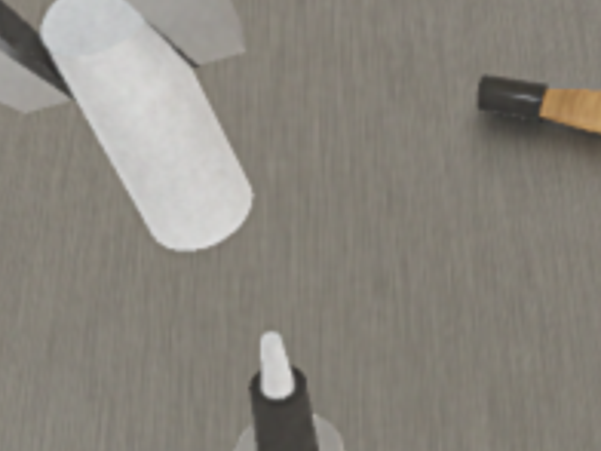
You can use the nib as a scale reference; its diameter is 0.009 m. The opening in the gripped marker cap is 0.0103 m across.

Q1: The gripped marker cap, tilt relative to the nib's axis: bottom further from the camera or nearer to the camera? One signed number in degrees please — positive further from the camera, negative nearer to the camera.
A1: 0
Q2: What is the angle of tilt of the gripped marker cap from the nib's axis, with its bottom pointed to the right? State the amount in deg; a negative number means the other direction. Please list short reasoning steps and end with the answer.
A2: Bottom at (201, 210)
30 mm back along its center line: (109, 37)
If it were straight, that would be at (168, 21)
The difference has a component of 60.9 px to the left
At about 8.99 px/mm, that's 60.9 / 8.99 = 6.8 mm
Its rear end leans asin(6.8 / 30) = 13° that way, so its bottom points to the right
So: 13
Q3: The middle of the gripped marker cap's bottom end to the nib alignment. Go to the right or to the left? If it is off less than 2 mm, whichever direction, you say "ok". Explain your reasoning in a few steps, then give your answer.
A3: Bottom at (201, 210), nib at (270, 339)
Gap along the axis ≈ 30.4 mm
Pushed straight on, it lands at (230, 372)
Its miss has a component of 45.4 px to the left
Scale that way ≈ 7.48 px/mm
Offset = 45.4 / 7.48 = 6.1 mm
So: right
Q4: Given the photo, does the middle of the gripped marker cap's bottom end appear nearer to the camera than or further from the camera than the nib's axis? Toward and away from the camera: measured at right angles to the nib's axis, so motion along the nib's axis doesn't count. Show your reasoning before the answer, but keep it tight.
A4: Bottom at (201, 210), nib at (270, 339)
Gap along the axis ≈ 30.4 mm
Pushed straight on, it lands at (230, 372)
Its miss has a component of 25.5 px nearer to the camera
Scale that way ≈ 5.5 px/mm
Offset = 25.5 / 5.5 = 4.6 mm
So: nearer
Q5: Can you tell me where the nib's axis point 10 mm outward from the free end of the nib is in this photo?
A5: (263, 289)
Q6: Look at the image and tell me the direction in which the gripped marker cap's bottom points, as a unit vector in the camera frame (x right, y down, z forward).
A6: [0.23, 0.66, 0.71]
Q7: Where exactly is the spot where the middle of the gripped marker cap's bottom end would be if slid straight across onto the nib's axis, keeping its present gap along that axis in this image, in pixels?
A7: (246, 177)
